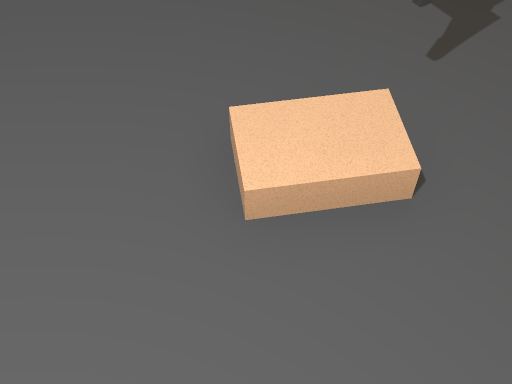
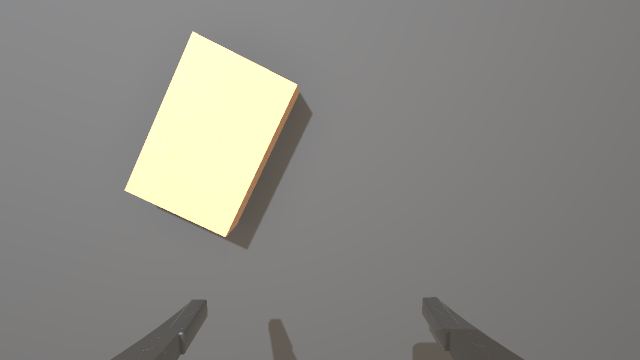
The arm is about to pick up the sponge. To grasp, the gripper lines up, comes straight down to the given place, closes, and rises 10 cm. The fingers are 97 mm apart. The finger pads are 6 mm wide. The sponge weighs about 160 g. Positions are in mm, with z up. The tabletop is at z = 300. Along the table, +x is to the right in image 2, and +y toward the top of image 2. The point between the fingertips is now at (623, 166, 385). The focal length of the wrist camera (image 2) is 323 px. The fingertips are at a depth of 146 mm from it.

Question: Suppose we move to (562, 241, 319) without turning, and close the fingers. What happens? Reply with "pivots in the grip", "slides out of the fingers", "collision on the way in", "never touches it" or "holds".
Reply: holds

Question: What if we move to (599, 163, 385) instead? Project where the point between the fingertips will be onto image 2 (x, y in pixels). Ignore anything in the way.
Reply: (262, 312)

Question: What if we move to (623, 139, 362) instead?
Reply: (315, 333)

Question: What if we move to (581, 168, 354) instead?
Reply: (237, 274)

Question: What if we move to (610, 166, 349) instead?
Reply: (291, 274)

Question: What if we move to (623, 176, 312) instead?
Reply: (315, 238)

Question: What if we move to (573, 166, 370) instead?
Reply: (213, 293)
